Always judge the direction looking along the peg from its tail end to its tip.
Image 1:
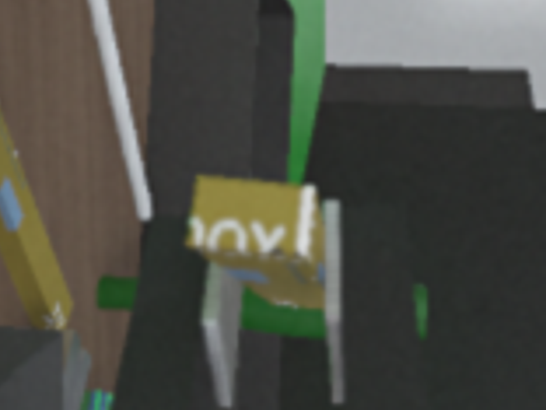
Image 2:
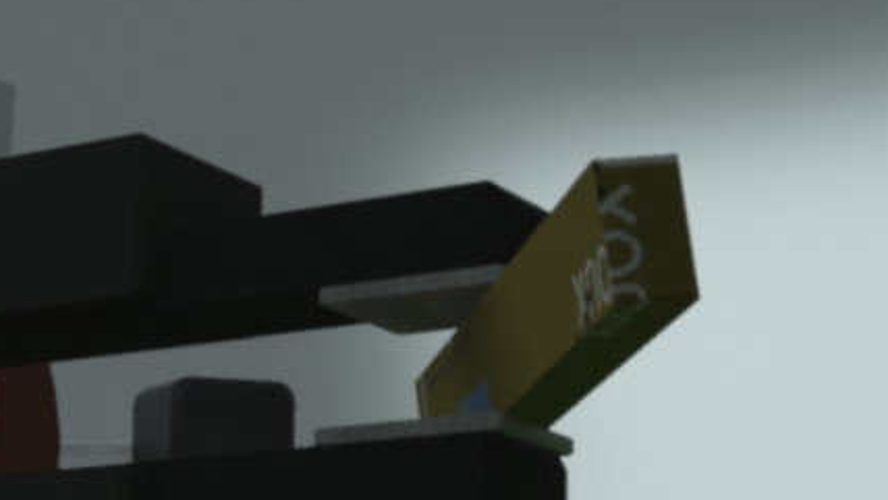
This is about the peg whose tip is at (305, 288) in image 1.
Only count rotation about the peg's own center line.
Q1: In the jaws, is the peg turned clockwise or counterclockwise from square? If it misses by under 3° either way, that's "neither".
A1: Clockwise
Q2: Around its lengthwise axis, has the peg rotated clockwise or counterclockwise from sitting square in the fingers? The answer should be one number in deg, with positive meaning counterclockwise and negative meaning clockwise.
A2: -8
